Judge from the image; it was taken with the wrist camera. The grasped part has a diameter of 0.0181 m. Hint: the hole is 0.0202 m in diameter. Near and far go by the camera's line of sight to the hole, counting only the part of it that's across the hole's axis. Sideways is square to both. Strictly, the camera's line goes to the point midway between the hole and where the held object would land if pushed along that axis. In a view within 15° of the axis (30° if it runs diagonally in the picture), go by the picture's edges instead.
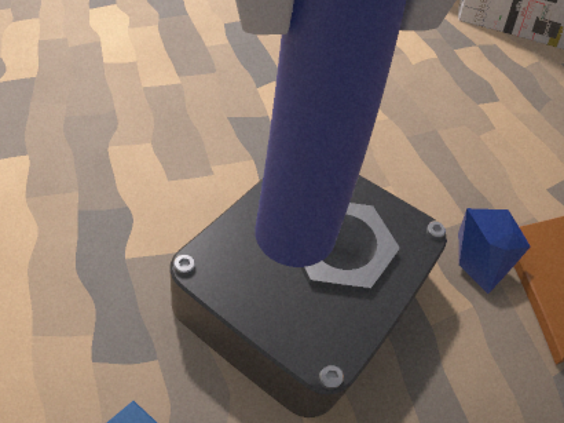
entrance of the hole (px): (344, 240)
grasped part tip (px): (295, 232)
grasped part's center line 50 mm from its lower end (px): (338, 35)
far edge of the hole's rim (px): (351, 215)
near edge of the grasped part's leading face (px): (283, 264)
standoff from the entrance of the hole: 30.3 mm
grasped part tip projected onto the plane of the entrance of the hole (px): (277, 298)
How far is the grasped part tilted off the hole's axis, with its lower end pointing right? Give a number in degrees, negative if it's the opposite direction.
0
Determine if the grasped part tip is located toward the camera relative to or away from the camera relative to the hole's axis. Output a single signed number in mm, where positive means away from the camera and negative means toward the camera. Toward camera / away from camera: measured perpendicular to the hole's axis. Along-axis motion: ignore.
-25.1
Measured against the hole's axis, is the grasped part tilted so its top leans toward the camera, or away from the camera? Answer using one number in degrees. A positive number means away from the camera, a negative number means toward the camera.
1
